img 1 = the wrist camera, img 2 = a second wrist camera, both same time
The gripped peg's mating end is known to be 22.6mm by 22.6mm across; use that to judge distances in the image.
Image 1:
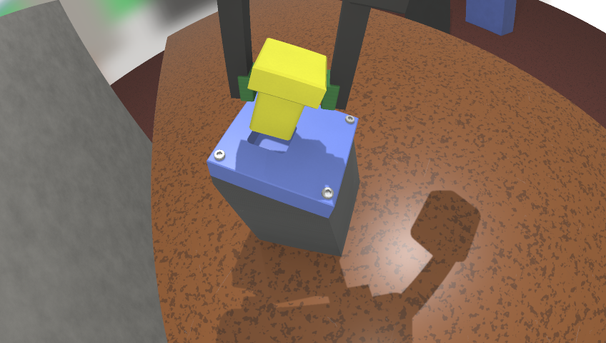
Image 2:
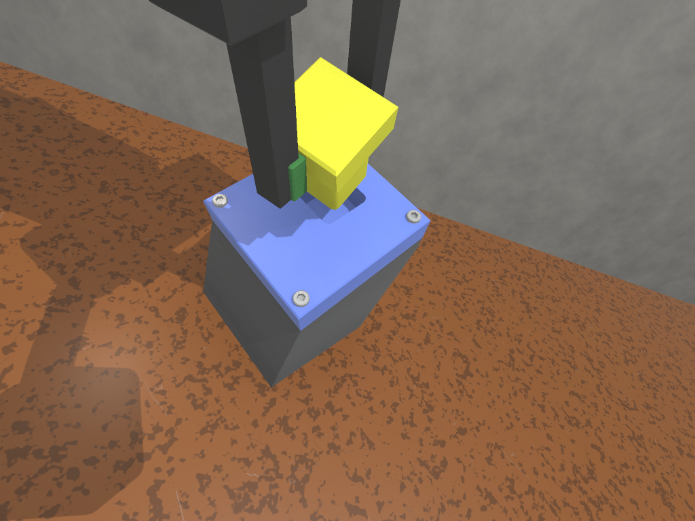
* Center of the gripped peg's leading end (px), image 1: (272, 121)
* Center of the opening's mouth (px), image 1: (272, 133)
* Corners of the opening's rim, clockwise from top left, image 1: (262, 114), (298, 126), (284, 155), (245, 141)
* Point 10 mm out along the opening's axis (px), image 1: (273, 121)
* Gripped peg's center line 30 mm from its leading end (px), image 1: (288, 76)
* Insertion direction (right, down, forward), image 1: [-0.14, 0.55, 0.83]
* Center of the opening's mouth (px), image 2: (331, 195)
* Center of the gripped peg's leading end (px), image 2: (330, 177)
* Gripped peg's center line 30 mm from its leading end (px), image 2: (328, 131)
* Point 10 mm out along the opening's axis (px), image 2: (332, 180)
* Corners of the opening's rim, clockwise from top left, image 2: (294, 191), (335, 166), (368, 199), (327, 226)
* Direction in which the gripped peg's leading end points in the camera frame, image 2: [-0.02, 0.29, 0.96]
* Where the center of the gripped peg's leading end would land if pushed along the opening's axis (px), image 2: (330, 193)
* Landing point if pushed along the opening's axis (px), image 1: (272, 134)
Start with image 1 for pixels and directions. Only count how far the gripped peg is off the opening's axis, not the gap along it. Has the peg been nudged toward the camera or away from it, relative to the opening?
Toward it
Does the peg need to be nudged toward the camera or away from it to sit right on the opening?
Away from it
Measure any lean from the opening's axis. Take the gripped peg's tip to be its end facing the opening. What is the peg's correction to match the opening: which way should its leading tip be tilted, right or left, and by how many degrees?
Right, 10.8 degrees
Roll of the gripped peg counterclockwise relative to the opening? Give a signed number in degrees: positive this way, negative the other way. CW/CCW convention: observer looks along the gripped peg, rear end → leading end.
12.5
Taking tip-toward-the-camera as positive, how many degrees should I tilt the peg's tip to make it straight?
-3.8 degrees
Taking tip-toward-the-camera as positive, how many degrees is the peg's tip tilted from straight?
3.8 degrees
